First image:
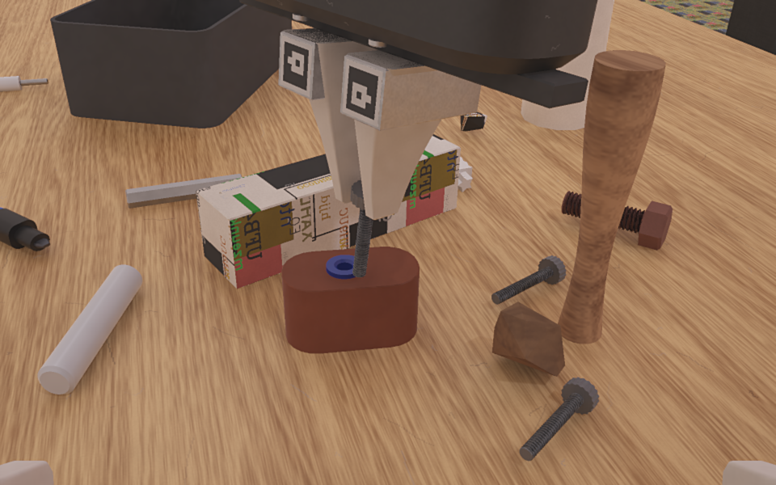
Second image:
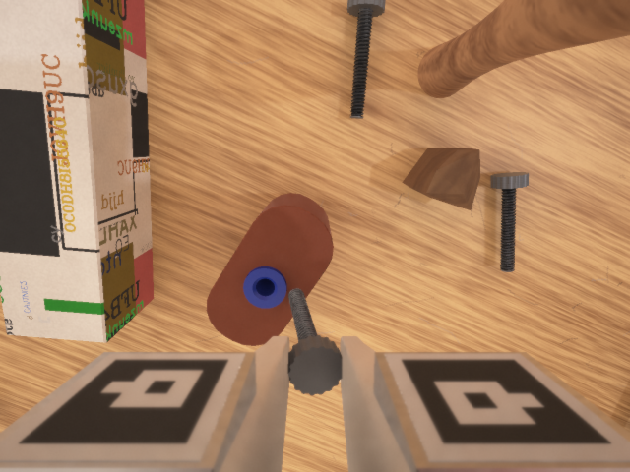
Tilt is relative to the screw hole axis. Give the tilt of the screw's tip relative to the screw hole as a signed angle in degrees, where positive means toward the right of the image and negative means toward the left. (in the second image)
-10°

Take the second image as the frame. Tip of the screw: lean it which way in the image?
Right

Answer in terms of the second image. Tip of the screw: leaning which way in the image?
Left

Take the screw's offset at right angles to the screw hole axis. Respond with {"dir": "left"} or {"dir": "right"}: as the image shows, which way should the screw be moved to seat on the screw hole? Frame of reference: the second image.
{"dir": "left"}

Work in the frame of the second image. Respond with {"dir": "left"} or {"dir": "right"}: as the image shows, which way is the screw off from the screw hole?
{"dir": "right"}
